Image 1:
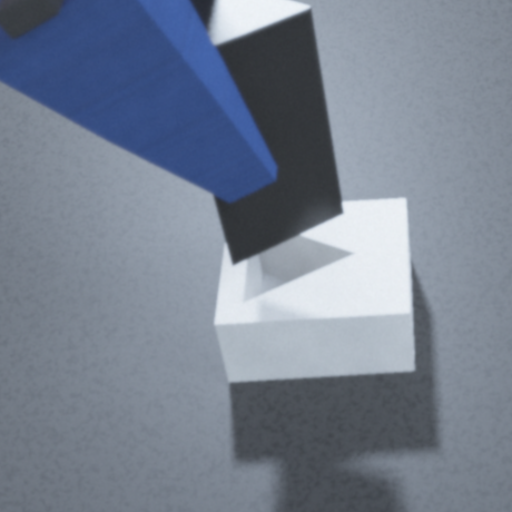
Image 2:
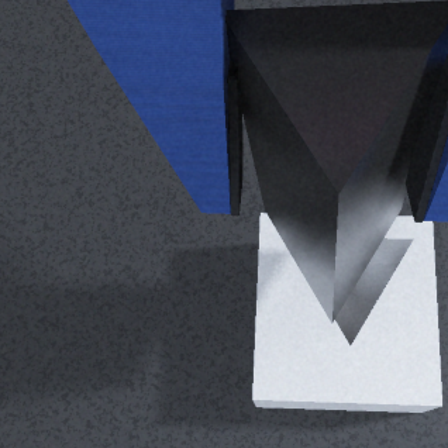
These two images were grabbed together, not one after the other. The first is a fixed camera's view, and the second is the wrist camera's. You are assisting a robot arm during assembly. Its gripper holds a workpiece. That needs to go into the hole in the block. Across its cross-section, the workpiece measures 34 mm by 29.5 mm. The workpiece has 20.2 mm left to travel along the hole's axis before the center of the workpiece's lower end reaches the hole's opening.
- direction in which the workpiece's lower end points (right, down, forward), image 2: [0.09, 0.31, 0.95]
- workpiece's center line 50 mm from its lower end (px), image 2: (336, 132)
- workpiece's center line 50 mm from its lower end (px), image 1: (239, 70)
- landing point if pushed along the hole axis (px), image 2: (326, 271)
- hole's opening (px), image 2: (350, 272)
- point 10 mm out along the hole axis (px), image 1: (278, 231)

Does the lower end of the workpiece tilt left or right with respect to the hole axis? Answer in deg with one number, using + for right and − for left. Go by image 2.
4

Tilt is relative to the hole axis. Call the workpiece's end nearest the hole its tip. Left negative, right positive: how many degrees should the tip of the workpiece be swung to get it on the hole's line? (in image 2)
-4°
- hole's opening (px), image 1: (283, 257)
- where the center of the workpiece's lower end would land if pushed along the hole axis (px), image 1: (282, 273)
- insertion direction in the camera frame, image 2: [0.02, 0.29, 0.96]
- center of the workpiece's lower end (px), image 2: (332, 246)
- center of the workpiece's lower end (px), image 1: (272, 219)
